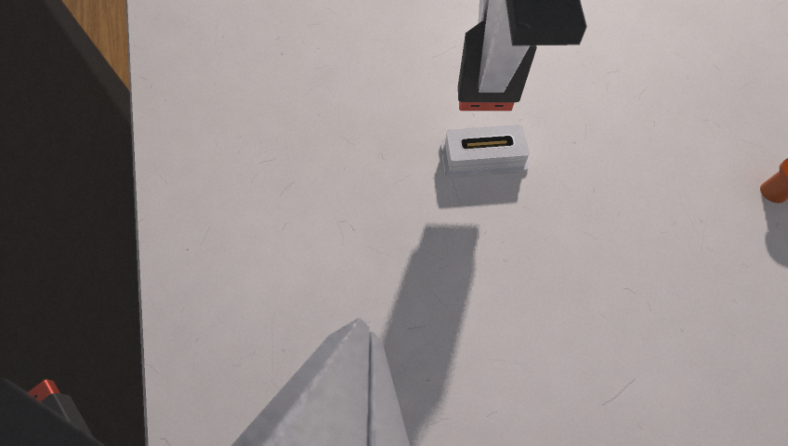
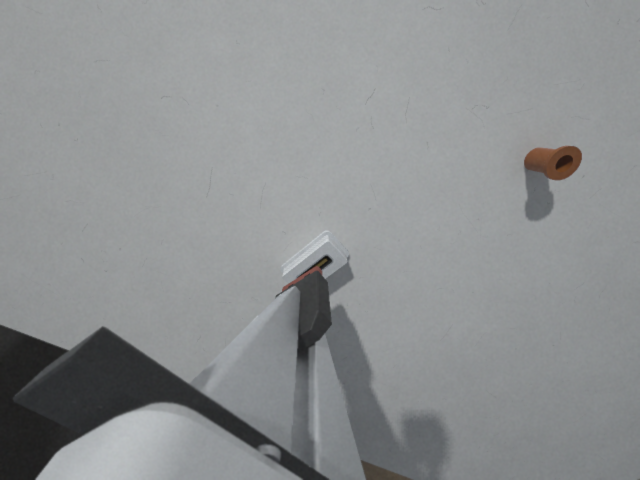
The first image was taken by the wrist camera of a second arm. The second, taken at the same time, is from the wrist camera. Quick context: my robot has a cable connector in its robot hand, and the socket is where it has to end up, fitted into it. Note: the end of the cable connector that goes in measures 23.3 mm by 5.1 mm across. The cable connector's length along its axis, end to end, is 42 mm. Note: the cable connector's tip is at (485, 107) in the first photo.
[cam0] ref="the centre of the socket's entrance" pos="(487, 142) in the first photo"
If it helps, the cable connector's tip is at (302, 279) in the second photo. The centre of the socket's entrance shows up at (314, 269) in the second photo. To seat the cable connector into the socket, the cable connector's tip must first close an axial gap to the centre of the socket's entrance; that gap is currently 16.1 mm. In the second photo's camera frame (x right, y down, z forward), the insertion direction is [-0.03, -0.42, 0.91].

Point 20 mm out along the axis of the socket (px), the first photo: (495, 113)
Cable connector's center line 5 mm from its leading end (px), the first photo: (487, 99)
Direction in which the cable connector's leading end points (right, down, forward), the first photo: [0.02, 0.46, 0.89]
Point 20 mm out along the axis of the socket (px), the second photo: (314, 290)
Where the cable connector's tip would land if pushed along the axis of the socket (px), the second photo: (303, 264)
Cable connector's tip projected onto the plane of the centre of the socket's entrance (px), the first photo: (479, 130)
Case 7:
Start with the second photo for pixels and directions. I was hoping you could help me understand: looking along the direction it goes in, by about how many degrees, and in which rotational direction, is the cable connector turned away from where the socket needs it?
6° clockwise
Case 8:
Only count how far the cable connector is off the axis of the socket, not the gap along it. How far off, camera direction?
3.6 mm too close to the camera.
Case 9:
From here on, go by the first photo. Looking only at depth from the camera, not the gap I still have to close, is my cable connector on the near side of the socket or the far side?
It's on the far side.
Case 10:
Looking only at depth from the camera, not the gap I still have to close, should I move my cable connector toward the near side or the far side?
Toward the near side.
